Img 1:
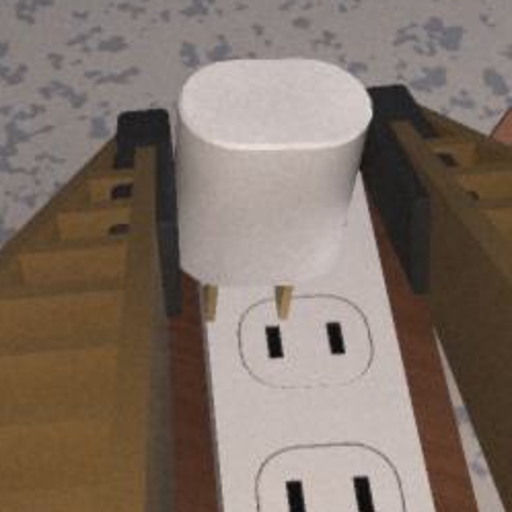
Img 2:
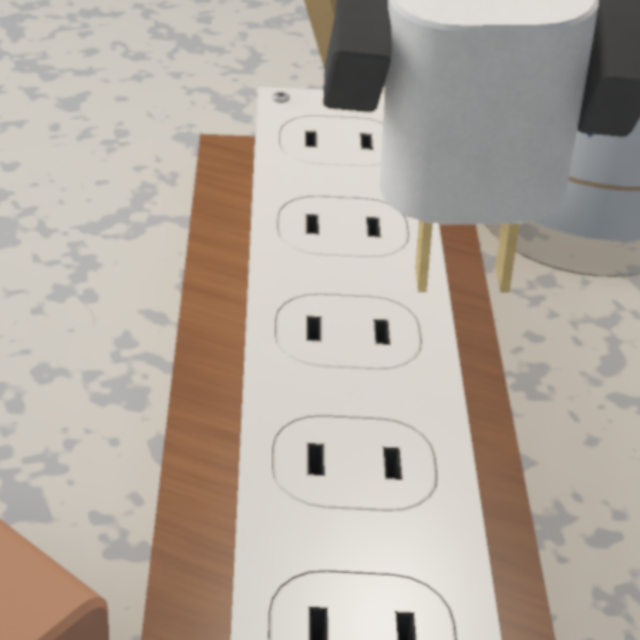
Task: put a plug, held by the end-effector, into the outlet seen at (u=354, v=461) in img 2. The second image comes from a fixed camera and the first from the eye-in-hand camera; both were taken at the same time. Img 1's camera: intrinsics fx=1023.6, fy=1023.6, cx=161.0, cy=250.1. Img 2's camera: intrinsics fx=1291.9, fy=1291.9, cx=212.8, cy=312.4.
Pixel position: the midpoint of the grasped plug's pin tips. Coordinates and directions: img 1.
x=244, y=307

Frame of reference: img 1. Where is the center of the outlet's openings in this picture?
x=304, y=339

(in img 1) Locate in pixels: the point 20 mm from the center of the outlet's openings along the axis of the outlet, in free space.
x=313, y=285

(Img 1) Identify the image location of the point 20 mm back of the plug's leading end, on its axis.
x=255, y=234

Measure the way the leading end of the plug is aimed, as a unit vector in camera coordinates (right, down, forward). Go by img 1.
[-0.02, 0.63, 0.78]

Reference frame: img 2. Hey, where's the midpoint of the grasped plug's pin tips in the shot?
x=461, y=281

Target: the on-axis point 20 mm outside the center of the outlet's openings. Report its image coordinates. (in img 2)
x=365, y=369

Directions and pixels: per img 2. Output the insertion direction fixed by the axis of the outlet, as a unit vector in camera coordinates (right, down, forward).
[-0.02, 0.78, 0.62]

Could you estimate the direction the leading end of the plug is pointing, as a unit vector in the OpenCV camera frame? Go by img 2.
[0.04, 0.76, 0.65]

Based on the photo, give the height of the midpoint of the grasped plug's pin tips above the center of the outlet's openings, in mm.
30.2

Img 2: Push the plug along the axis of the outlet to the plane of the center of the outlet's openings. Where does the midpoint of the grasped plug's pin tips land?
x=436, y=422

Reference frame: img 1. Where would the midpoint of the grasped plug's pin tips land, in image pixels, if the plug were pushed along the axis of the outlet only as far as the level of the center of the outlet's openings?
x=239, y=389

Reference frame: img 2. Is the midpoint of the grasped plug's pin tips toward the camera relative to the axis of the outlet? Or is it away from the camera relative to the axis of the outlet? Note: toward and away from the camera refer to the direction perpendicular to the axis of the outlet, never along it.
Away

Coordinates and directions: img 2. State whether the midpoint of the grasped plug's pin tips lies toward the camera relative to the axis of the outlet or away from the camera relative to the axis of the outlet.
Away

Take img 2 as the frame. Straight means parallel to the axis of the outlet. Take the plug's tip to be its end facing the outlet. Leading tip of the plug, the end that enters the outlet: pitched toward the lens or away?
Away

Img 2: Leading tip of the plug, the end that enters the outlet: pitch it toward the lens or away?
Toward the lens

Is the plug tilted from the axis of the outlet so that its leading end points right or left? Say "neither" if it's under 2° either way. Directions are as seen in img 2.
Right

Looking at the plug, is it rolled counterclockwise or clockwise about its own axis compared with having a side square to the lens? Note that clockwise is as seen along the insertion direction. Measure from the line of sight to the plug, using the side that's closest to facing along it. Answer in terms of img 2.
Counterclockwise
